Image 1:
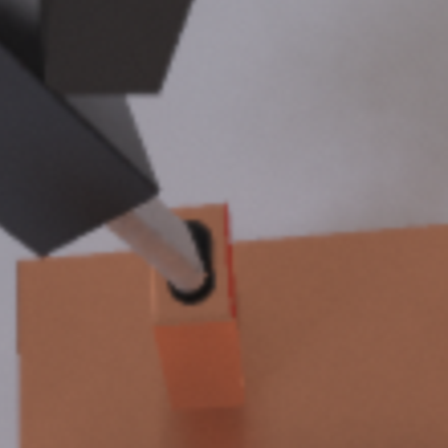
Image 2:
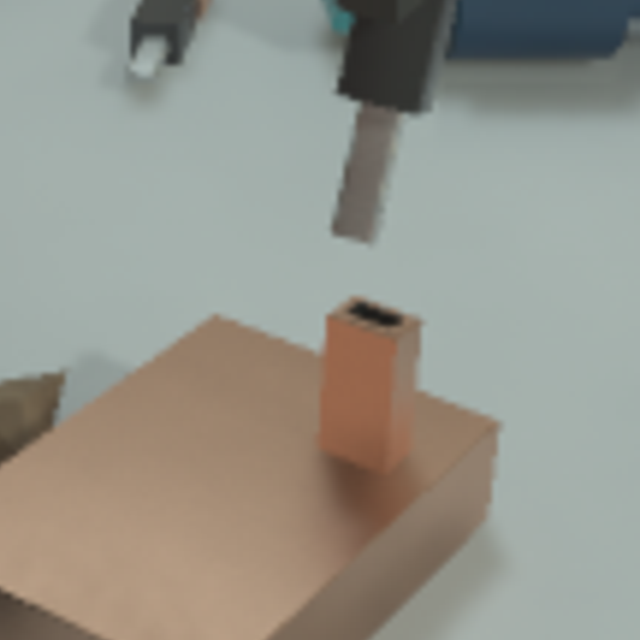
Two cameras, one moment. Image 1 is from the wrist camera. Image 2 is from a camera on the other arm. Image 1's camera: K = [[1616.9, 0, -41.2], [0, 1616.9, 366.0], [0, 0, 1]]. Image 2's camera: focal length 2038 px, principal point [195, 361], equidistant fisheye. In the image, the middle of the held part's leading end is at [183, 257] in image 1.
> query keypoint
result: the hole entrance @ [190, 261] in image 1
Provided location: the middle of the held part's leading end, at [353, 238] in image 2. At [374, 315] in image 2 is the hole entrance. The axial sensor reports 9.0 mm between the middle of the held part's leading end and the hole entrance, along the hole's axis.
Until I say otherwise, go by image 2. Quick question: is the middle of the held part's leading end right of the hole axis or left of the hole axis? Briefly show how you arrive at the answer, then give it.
Tip at [353, 238], hole at [374, 315]
Gap along the axis ≈ 9.0 mm
Pushed straight in, it lands at [348, 305]
Its miss has a component of 27.0 px left
Scale that way ≈ 8.48 px/mm
Offset = 27.0 / 8.48 = 3.2 mm
Final answer: Left
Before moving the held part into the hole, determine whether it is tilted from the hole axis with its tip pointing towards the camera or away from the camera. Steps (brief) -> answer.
If it were straight, the held part would be seen about 62° from end-on
It's seen about 79° from end-on
Its back end leans 79 - 62 = 17° away from the camera, so its tip points towards the camera
Final answer: Towards
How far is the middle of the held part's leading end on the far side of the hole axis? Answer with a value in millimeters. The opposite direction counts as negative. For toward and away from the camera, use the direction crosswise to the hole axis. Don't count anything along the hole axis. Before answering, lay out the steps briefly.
Image 2: tip at [353, 238], hole at [374, 315]
Image 1: tip at [183, 257], hole at [190, 261]
Let g be the gap along the axis, d the offset away from image 2's camera, and s the offset to the right in image 2
s ≈ -3.2 mm
In image 2 it looks 8.7 mm out along the axis: 0.86 g + 0.5 d = 8.7
In image 1 it looks -0.4 mm across the axis (right is positive): -0.92 d - 0.4 s = -0.4
Solving: g = 9.1 mm, d = 1.8 mm
Final answer: 1.8
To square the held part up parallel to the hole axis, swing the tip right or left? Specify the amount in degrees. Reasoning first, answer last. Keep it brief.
Tip at [353, 238]
20 mm back along its center line: [391, 71]
If it were straight, that would be at [363, 81]
The difference has a component of 27.0 px right
At about 8.86 px/mm, that's 27.0 / 8.86 = 3.0 mm
Its back end leans asin(3.0 / 20) = 9° that way, so its tip points left
Final answer: Right, 9 degrees
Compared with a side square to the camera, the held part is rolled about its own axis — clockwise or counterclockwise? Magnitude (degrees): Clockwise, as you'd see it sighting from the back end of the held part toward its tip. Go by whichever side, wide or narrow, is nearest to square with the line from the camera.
Can't tell exactly from this view: somewhere between 53 degrees clockwise and 4 degrees counterclockwise. I'd look again from closer, or from another side.
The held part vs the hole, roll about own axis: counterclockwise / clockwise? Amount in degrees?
Counterclockwise, 16 degrees
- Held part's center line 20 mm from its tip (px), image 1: [47, 134]
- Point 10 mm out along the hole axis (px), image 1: [180, 201]
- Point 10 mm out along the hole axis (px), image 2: [380, 240]
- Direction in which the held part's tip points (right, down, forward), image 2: [-0.20, 0.94, 0.26]
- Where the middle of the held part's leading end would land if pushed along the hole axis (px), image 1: [191, 307]
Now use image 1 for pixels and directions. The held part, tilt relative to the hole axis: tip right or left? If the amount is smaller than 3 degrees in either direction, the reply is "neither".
Right
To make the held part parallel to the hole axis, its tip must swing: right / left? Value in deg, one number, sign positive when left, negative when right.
19
